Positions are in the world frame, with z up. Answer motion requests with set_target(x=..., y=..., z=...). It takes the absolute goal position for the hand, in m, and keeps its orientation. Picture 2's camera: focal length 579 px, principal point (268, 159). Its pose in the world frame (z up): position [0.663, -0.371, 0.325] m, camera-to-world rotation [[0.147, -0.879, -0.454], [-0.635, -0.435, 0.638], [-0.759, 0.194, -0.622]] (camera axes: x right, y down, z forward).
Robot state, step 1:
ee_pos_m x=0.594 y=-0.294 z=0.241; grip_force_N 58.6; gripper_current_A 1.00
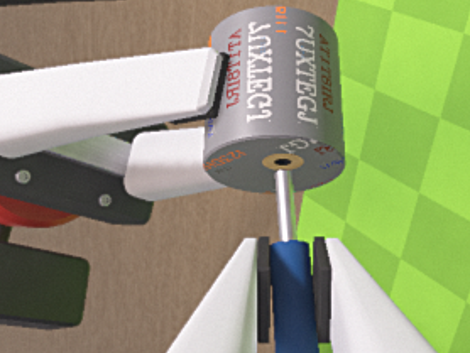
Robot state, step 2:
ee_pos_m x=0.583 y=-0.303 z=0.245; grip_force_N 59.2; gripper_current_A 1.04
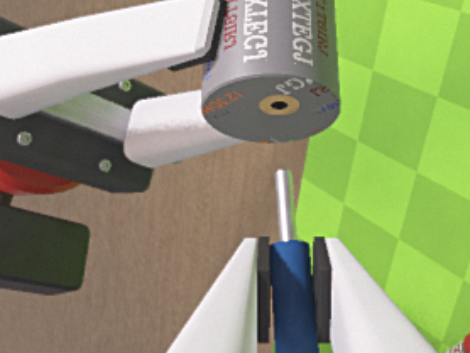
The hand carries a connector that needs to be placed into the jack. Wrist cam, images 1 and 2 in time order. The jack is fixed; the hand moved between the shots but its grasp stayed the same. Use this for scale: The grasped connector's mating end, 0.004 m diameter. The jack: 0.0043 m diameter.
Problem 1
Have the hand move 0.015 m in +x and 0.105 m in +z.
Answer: set_target(x=0.598, y=-0.303, z=0.350)
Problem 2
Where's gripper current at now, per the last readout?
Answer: 1.04 A
